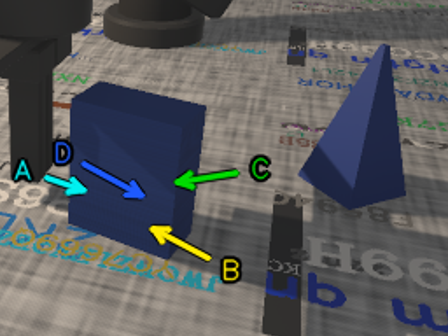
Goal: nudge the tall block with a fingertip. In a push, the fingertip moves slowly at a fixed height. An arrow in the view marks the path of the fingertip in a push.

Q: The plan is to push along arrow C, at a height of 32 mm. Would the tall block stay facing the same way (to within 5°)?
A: No.
